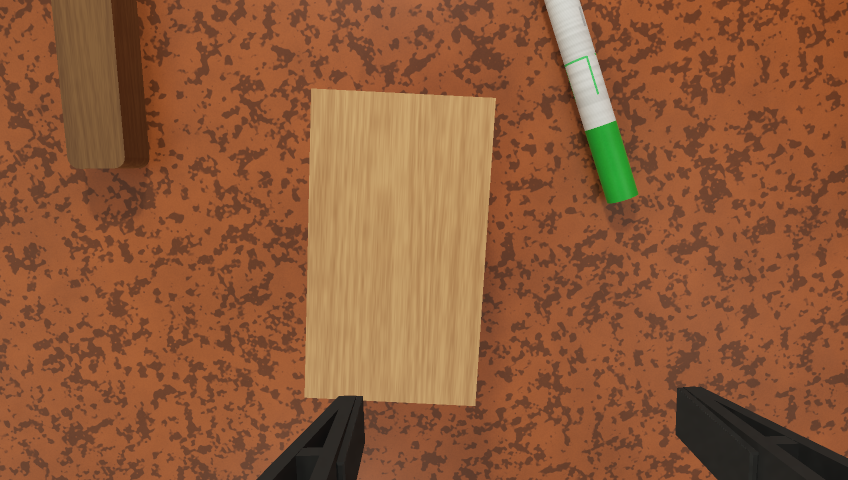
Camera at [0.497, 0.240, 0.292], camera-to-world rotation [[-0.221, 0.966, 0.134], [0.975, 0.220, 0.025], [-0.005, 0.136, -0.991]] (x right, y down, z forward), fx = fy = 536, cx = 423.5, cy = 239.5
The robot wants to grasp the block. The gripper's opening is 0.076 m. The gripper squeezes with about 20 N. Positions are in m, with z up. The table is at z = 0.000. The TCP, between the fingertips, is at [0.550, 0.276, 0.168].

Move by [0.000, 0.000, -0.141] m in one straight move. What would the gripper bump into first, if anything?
The block

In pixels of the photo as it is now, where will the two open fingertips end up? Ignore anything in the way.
[396, 288] and [547, 284]
